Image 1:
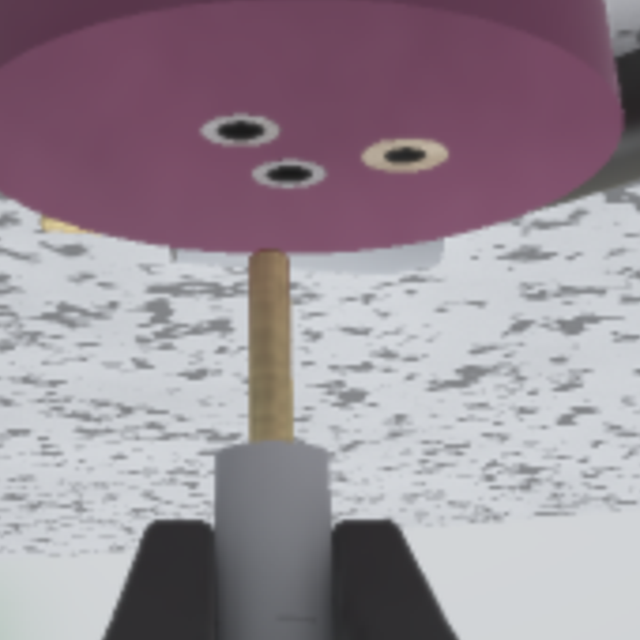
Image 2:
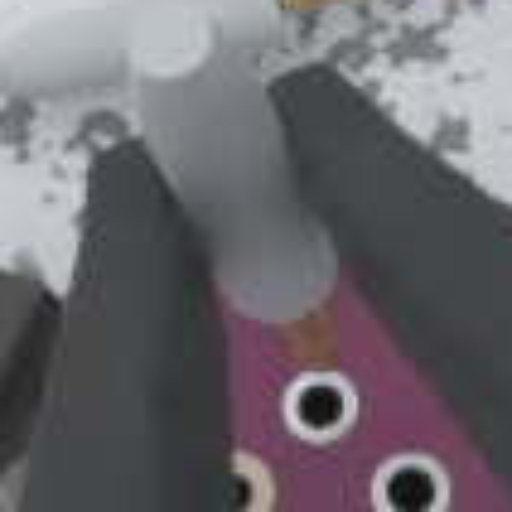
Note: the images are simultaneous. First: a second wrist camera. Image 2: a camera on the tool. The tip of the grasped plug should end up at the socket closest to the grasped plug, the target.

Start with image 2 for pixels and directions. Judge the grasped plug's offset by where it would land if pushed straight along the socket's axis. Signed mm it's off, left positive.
-2.1 mm

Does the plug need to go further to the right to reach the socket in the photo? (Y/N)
N
